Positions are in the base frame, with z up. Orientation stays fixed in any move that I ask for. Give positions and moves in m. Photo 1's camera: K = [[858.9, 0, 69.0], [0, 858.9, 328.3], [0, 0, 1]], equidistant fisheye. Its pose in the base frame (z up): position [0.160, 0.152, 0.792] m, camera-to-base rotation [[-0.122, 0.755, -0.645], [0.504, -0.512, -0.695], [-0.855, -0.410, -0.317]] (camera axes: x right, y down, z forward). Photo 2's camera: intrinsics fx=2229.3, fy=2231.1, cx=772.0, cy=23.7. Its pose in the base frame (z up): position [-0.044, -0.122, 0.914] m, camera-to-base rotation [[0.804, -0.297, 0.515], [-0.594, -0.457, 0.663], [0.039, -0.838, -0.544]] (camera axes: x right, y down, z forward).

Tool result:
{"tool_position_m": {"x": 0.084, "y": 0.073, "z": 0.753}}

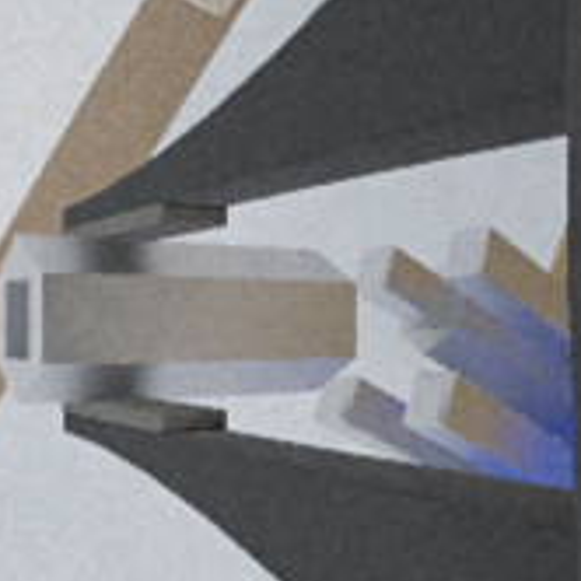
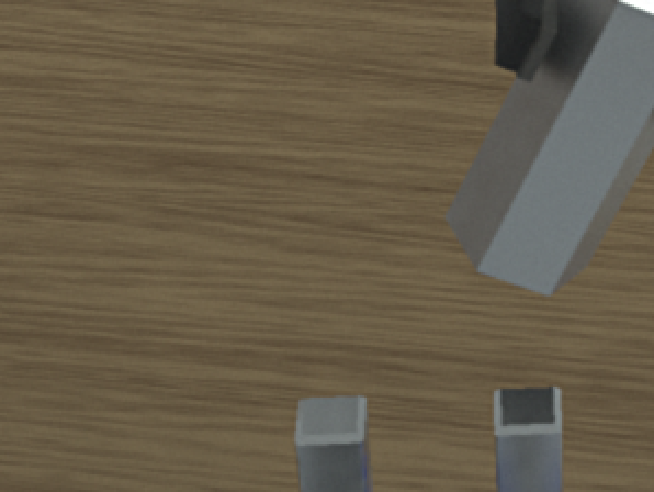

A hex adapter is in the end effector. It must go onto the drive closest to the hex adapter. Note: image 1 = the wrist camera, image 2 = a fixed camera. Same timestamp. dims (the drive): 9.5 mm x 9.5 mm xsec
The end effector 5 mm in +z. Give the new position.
{"x": 0.084, "y": 0.073, "z": 0.758}
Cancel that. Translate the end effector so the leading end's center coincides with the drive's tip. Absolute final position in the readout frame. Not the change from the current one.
{"x": 0.084, "y": 0.070, "z": 0.725}
